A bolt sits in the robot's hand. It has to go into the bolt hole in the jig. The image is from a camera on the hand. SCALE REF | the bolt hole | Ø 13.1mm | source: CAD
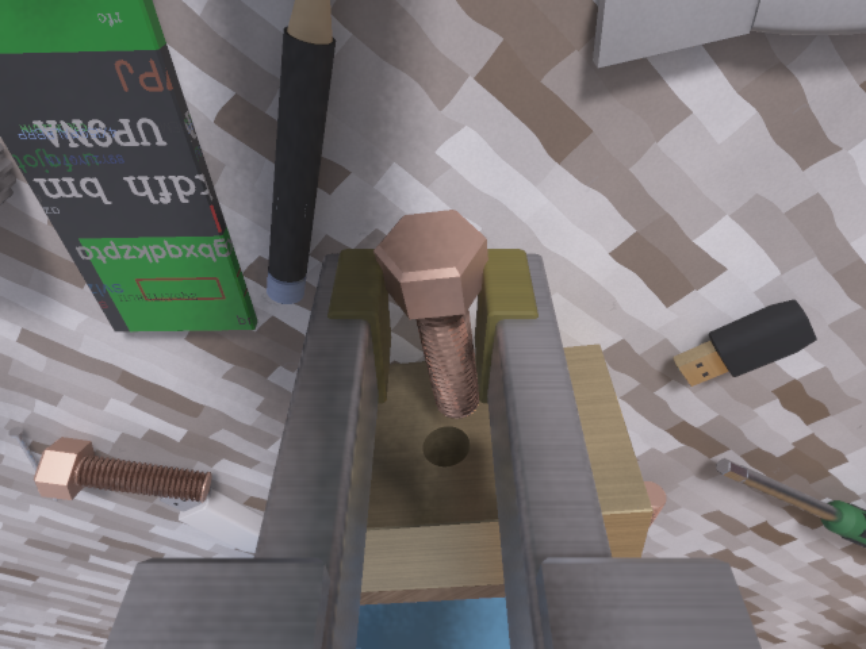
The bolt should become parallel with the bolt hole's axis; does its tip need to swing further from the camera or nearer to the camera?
Nearer

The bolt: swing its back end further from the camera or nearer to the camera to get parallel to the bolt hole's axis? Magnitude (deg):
Further, 7°

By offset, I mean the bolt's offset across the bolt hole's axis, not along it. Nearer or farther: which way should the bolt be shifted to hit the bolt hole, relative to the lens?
Nearer

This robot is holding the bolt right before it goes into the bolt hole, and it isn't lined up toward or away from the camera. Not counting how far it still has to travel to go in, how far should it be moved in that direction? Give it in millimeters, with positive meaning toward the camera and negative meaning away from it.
+4.9 mm
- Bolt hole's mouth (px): [446, 446]
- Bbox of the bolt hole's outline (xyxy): [422, 426, 469, 466]
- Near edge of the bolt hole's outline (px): [450, 466]
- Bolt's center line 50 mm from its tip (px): [433, 264]
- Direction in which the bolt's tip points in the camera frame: [0.13, 0.64, 0.76]
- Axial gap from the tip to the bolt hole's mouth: 1.22 cm
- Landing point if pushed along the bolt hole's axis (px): [462, 427]
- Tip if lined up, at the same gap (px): [440, 419]
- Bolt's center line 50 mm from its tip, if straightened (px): [430, 246]
